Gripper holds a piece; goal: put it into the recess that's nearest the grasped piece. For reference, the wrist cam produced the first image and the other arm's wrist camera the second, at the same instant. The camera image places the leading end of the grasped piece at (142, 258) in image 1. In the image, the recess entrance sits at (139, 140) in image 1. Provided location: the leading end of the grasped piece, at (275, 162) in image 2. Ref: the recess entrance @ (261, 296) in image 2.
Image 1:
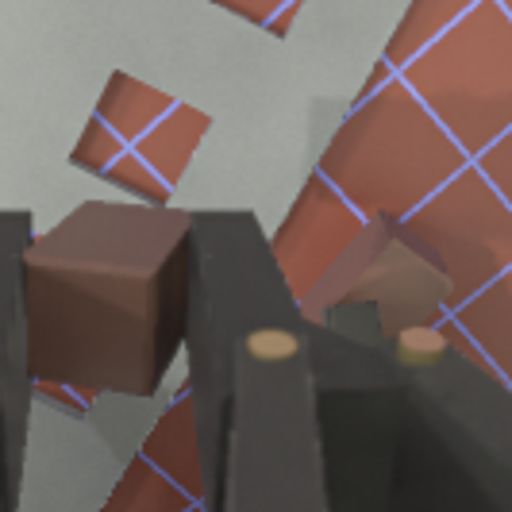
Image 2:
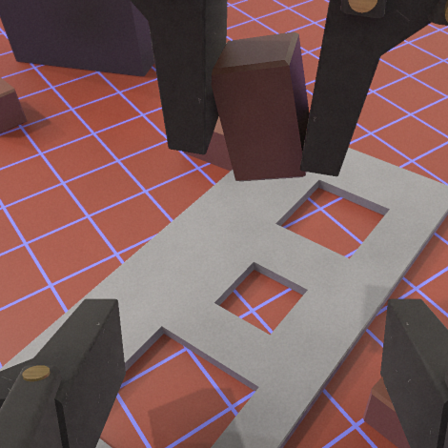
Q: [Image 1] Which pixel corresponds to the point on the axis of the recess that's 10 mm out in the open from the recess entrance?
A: (136, 157)
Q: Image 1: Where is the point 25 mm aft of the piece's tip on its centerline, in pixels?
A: (89, 323)
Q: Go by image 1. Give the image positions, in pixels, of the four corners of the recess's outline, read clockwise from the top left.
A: (114, 67), (215, 118), (163, 211), (66, 162)
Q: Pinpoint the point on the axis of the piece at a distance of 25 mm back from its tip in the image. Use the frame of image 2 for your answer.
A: (256, 58)
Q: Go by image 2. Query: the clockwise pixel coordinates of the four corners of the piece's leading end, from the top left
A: (251, 148), (309, 143), (302, 177), (240, 181)
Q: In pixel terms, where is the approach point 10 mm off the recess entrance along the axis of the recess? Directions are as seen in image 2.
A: (261, 275)
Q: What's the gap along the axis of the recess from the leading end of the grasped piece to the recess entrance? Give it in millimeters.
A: 53.1 mm
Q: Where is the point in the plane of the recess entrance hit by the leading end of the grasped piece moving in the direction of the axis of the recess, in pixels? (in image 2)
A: (273, 299)
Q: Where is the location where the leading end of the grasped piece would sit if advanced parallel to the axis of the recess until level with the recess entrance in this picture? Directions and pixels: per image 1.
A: (161, 145)
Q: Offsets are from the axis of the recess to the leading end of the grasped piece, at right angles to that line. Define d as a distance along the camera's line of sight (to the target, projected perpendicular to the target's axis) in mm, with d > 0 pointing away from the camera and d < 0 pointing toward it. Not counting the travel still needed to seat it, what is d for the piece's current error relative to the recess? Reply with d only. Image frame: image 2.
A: -1.4
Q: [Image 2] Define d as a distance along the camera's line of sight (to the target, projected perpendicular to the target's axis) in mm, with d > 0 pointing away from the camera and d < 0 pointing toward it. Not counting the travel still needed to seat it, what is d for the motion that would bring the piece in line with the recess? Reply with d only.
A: 1.4
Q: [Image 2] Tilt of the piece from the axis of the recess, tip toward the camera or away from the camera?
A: Toward
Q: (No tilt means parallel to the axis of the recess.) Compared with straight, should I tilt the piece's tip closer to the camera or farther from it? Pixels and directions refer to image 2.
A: Farther from the camera.
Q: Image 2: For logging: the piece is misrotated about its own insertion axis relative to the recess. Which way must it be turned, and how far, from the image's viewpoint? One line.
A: clockwise 26.2 degrees
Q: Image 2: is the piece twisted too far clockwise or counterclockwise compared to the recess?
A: counterclockwise
